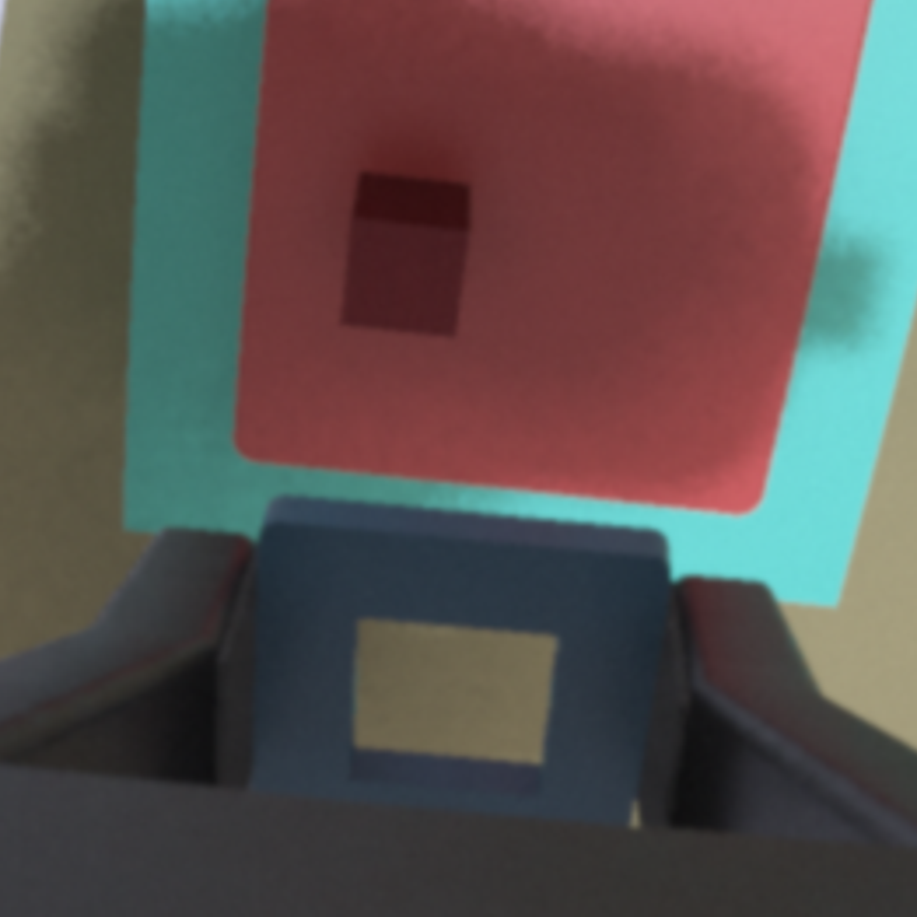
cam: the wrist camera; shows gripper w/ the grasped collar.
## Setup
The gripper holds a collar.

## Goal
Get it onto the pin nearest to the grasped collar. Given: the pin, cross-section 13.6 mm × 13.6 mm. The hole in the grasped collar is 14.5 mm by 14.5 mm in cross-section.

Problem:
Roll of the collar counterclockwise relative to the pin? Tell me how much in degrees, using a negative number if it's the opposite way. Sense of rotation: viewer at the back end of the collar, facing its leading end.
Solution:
2.4
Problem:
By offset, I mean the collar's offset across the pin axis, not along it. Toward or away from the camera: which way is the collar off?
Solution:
Toward the camera
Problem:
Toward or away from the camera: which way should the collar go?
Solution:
Away from the camera
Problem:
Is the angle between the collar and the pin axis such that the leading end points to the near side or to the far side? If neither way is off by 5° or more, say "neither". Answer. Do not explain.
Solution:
neither
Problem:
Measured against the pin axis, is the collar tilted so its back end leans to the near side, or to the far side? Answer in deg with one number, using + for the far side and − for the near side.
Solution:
-2.4
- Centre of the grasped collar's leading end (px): (454, 677)
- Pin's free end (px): (404, 278)
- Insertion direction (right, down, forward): [-0.01, -0.54, 0.84]
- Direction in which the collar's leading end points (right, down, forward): [0.03, -0.50, 0.87]
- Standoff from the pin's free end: 8.40 cm
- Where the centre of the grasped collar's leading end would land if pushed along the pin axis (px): (468, 238)
